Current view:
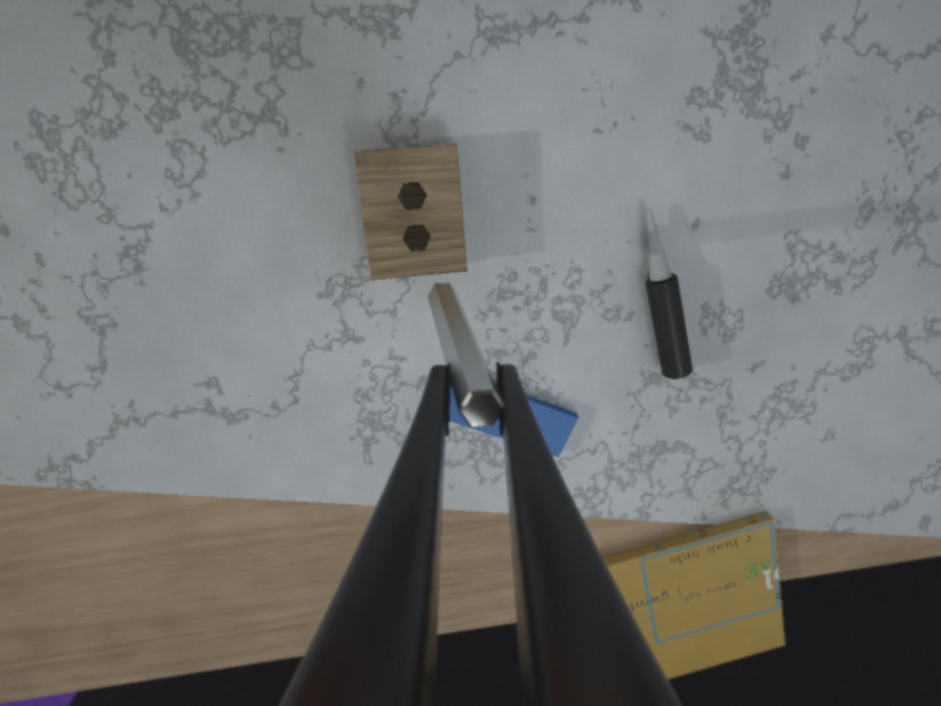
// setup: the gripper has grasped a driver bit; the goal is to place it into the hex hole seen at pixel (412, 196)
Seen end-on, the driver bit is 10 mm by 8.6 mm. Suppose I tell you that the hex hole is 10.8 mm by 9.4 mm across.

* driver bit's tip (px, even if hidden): (442, 295)
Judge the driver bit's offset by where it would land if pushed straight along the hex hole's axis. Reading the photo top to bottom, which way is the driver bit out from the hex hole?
Toward the bottom
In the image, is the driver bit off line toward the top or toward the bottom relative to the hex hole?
Toward the bottom
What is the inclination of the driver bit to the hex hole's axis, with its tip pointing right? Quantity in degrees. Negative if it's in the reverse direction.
-4
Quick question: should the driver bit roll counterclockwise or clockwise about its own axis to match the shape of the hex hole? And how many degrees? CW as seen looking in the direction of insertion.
3 degrees counterclockwise
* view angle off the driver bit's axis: 19 degrees
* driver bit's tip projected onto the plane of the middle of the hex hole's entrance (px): (439, 279)
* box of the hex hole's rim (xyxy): [397, 182, 426, 210]
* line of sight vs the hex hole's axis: 3 degrees
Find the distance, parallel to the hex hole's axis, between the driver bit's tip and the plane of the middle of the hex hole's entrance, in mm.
Can't tell exactly from nearly end-on: probably 13 to 35 mm. A side view would settle it.
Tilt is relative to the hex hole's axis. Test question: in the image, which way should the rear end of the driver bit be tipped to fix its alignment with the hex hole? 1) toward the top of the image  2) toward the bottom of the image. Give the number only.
1
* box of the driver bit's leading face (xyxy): [430, 284, 454, 305]
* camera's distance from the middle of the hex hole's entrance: 21.2 cm
